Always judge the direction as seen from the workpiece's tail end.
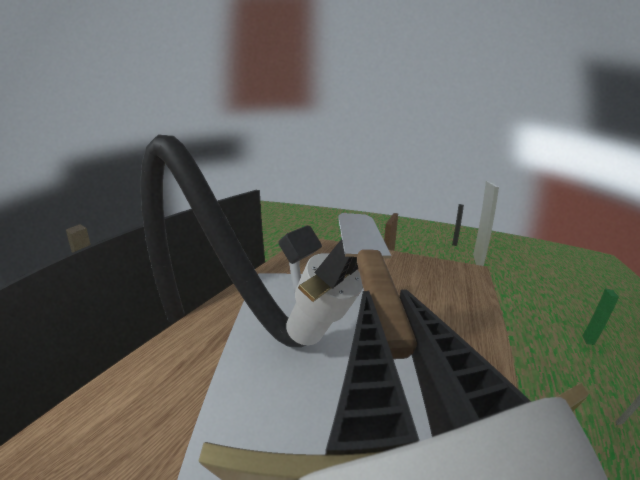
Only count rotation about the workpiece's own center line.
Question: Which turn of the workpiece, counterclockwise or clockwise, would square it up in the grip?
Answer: counterclockwise
